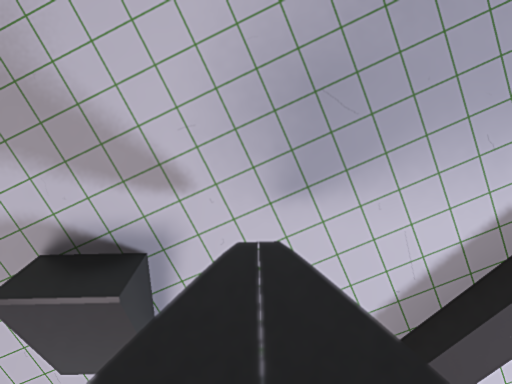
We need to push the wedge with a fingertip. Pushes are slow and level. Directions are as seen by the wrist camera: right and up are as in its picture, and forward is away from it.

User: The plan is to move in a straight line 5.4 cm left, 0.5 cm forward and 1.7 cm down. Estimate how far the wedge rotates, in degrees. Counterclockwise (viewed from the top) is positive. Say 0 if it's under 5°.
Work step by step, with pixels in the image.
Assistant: The push goes from (258, 247) to (93, 295).
In the image, it goes mostly left.
The center of mass is at (89, 314). Projected to the push's height, it's at (70, 340).
The push's line passes above the center of mass.
Pushing left, above the center of mass, turns it counterclockwise.
Answer: 22

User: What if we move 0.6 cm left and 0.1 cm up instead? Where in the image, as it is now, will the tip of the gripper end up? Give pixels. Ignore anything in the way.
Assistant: (238, 243)

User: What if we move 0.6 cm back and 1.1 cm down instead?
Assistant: (258, 286)

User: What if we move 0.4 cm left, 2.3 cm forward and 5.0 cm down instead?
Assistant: (248, 368)

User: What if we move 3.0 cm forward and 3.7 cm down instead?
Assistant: (257, 328)

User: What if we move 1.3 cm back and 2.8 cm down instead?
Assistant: (258, 354)
